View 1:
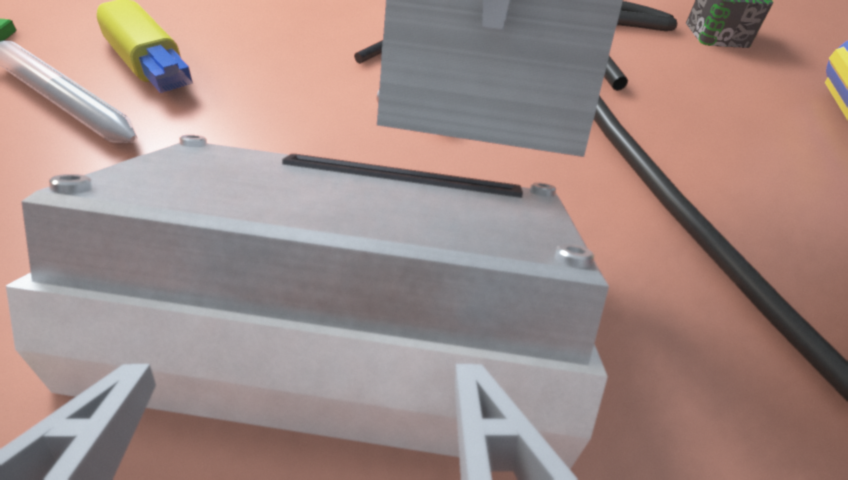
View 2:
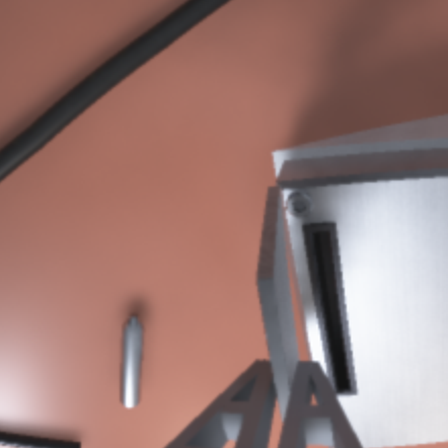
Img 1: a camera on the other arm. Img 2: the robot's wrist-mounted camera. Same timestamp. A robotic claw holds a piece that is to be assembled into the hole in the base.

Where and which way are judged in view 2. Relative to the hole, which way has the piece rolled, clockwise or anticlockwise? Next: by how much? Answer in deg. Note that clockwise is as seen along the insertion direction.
Clockwise, 4 degrees
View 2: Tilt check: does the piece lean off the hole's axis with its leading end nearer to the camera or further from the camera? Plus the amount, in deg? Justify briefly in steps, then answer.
If it were straight, the piece would be seen about 35° from end-on
It's seen about 34° from end-on
Its back end leans 35 - 34 = 1° nearer to the camera, so its leading end points further from the camera
Answer: Further, 1 degree
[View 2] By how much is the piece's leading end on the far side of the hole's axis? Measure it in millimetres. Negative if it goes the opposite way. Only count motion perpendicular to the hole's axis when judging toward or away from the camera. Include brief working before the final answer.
View 2: leading end at (285, 290), hole at (332, 322)
View 1: leading end at (478, 140), hole at (403, 172)
Let g be the gap along the axis, d the offset away from view 2's camera, and s the offset to the right in view 2
s ≈ -13.2 mm
In view 2 it looks -7.1 mm out along the axis: 0.62 g + 0.78 d + 0.06 s = -7.1
In view 1 it looks 10.7 mm out along the axis: 0.97 g + 0.07 d - 0.22 s = 10.7
Solving: g = 9.1 mm, d = -15.4 mm
Answer: -15.4
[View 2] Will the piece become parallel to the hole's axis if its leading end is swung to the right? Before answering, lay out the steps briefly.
Leading end at (285, 290)
30 mm back along its center line: (285, 375)
If it were straight, that would be at (269, 376)
The difference has a component of 15.5 px to the right
At about 5.09 px/mm, that's 15.5 / 5.09 = 3.0 mm
Its back end leans asin(3.0 / 30) = 6° that way, so its leading end points to the left
Answer: Yes
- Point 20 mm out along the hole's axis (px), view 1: (412, 92)
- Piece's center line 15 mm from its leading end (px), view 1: (487, 82)
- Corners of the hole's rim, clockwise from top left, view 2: (312, 234), (327, 232), (349, 390), (337, 391)
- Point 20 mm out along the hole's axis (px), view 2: (330, 371)
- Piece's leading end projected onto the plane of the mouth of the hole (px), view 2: (289, 270)
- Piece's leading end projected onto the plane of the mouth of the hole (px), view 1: (473, 174)
